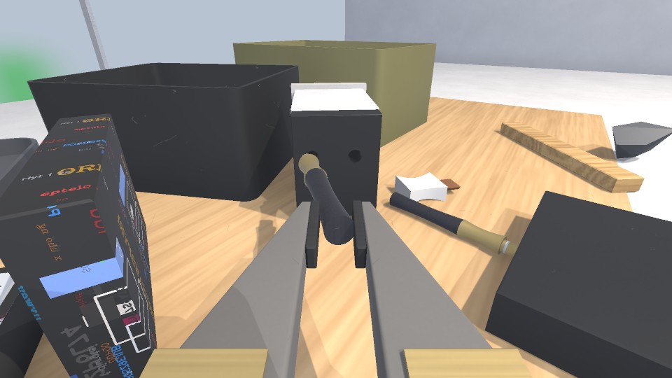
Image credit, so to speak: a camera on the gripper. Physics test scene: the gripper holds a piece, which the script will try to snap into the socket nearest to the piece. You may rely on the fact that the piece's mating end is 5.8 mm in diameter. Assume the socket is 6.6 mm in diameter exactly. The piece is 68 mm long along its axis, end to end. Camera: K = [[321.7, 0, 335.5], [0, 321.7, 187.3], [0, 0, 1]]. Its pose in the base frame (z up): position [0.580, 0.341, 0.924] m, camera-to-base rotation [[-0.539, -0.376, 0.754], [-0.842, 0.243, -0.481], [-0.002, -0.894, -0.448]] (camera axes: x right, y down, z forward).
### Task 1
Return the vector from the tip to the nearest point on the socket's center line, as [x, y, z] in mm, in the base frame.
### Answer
[-1.1, -2.0, -2.7]

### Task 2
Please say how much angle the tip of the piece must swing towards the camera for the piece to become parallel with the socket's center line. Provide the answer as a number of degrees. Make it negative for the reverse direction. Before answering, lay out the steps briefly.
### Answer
If it were straight, the piece would be seen about 22° from end-on
It's seen about 17° from end-on
Its back end leans 22 - 17 = 5° closer to the camera, so its tip points farther from the camera
So: 5

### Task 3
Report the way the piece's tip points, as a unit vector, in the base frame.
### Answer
[0.93, -0.35, -0.10]

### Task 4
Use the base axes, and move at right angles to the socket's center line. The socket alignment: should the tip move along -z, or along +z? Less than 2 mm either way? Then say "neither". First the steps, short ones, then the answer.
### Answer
Move right ≈ 2.4 mm, along [-0.48, -0.88, -0.04]
Move farther from the camera ≈ 2.7 mm, along [0.02, 0.03, -1.00]
z: 2.4 × -0.04 + 2.7 × -1.0 = -2.8 mm
So: -z

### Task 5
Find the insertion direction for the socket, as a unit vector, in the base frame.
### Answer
[0.88, -0.48, 0.00]

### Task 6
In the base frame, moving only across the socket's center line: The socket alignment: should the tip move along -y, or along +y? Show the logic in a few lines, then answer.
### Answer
Move right ≈ 2.4 mm, along [-0.48, -0.88, -0.04]
Move farther from the camera ≈ 2.7 mm, along [0.02, 0.03, -1.00]
y: 2.4 × -0.88 + 2.7 × 0.03 = -2.0 mm
So: -y

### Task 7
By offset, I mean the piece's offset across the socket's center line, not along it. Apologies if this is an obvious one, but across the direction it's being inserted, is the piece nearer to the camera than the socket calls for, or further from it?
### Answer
nearer

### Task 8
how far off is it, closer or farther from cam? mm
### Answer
closer, 2.7 mm

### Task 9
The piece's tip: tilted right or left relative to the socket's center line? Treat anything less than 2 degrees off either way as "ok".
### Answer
left
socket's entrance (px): [312, 157]
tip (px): [306, 159]
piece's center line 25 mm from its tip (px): [315, 177]
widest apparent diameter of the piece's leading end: 13 px
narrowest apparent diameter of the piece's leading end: 12 px
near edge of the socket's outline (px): [312, 151]
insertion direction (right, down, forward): [-0.07, -0.45, 0.89]
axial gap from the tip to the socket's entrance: 9.8 mm
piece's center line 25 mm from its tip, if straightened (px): [306, 184]
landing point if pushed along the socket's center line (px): [307, 152]
